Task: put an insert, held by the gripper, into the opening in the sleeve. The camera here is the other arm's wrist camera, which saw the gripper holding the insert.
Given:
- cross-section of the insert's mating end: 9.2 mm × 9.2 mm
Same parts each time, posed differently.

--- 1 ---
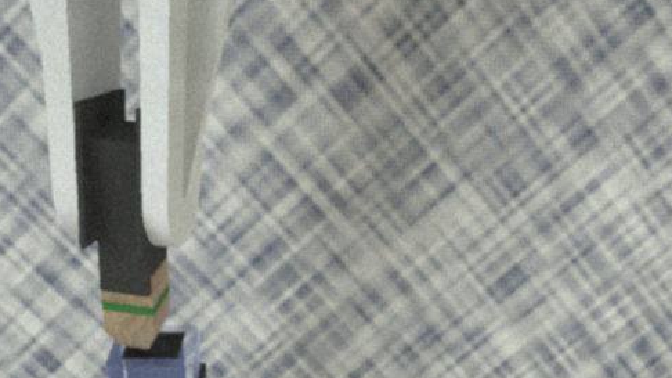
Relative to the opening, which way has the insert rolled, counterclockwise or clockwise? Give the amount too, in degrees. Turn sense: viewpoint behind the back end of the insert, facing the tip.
clockwise, 10°

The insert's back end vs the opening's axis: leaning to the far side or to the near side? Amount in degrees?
near side, 4°

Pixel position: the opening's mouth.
[154, 344]

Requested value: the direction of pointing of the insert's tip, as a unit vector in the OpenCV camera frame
[-0.05, 0.82, 0.58]

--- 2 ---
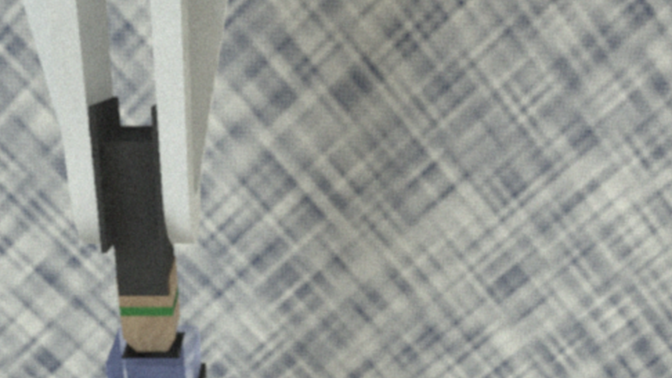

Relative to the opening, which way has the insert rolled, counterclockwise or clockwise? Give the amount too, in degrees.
0°

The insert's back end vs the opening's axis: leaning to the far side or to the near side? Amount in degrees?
0°

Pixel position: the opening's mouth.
[154, 344]

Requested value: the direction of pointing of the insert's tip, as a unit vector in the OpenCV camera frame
[0.00, 0.85, 0.53]

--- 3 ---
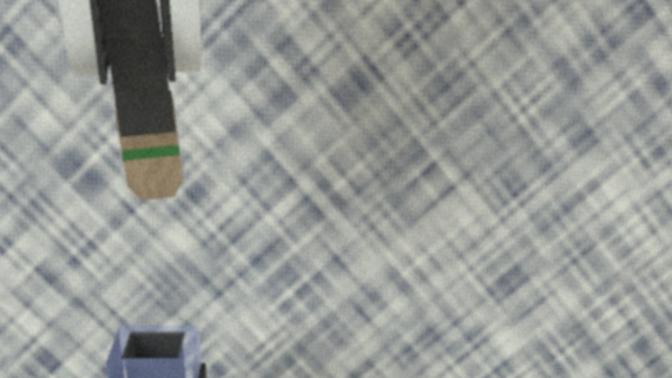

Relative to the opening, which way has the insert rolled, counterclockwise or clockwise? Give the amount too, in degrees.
counterclockwise, 9°

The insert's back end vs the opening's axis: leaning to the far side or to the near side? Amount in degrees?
near side, 8°

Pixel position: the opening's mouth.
[154, 344]

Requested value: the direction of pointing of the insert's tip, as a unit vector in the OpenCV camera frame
[0.03, 0.76, 0.64]
